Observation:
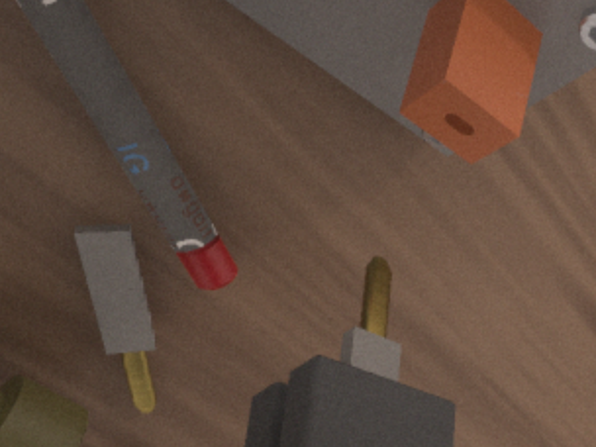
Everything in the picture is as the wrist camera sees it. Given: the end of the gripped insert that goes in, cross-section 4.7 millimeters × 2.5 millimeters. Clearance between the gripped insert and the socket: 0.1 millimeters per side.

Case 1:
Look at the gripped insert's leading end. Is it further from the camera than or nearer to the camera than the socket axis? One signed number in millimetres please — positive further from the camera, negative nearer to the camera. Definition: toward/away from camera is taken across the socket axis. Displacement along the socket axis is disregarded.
25.2

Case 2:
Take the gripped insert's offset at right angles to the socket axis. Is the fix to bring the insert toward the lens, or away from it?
Toward the lens, 25.2 mm.

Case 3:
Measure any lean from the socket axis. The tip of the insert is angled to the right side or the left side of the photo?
It is angled to the left side.

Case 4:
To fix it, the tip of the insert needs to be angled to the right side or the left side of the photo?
It needs to be angled to the right side.

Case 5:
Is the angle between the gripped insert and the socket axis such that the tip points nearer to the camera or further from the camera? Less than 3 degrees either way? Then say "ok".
Further

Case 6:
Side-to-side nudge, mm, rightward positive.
6.2 mm
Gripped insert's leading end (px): [380, 259]
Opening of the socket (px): [459, 124]
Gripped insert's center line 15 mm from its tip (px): [372, 337]
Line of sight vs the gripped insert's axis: 56.6 degrees
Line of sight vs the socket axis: 52.9 degrees
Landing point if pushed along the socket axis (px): [396, 200]
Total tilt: 11.0 degrees
